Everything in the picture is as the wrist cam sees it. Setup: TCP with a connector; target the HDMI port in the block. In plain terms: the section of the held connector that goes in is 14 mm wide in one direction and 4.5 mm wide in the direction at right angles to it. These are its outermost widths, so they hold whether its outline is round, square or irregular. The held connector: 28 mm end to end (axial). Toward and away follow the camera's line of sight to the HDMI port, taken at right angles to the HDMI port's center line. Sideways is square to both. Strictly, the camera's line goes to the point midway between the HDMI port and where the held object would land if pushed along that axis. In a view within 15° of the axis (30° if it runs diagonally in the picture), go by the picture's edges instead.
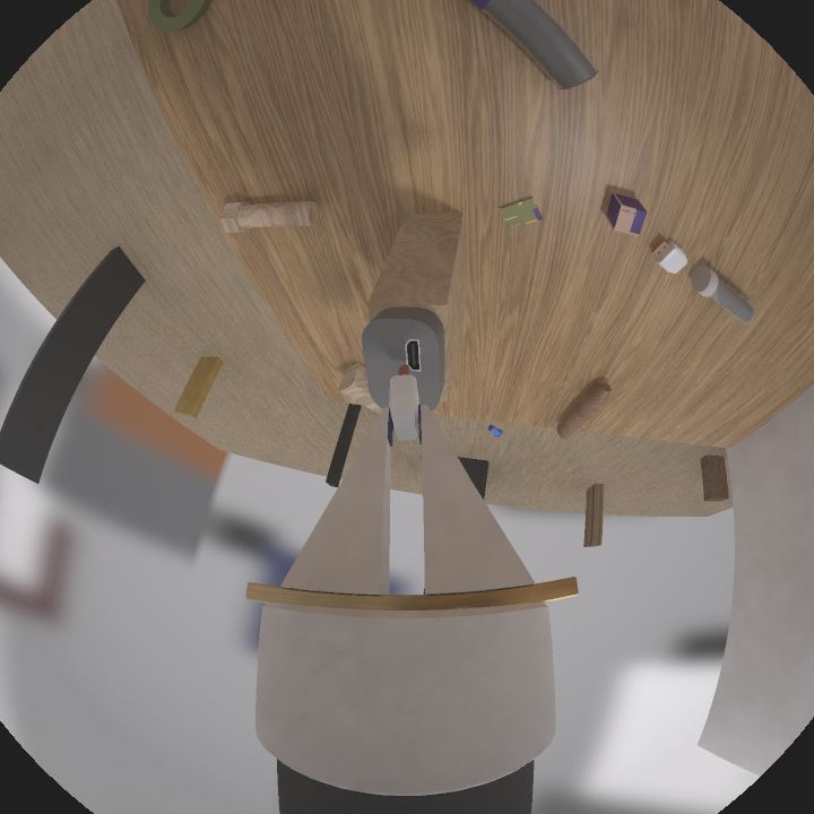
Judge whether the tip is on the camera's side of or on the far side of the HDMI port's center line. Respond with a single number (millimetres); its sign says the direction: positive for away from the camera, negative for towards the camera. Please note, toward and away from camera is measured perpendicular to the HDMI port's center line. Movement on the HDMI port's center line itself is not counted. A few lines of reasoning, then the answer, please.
Tip at (405, 375), HDMI port at (413, 355)
Gap along the axis ≈ 11.3 mm
Pushed straight in, it lands at (411, 363)
Its miss has a component of 8.0 px away from the camera
Scale that way ≈ 1.85 px/mm
Offset = 8.0 / 1.85 = 4.3 mm
So: 4.3
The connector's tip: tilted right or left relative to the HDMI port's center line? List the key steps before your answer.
Tip at (405, 375)
20 mm back along its center line: (405, 412)
If it were straight, that would be at (391, 401)
The difference has a component of 16.9 px right
At about 2.56 px/mm, that's 16.9 / 2.56 = 6.6 mm
Its tail end leans asin(6.6 / 20) = 19° that way, so its tip points left
So: left
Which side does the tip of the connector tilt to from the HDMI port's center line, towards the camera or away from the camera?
towards
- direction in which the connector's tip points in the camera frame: [0.00, -0.78, 0.63]
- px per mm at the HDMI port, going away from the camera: 1.9
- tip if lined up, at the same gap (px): (406, 367)
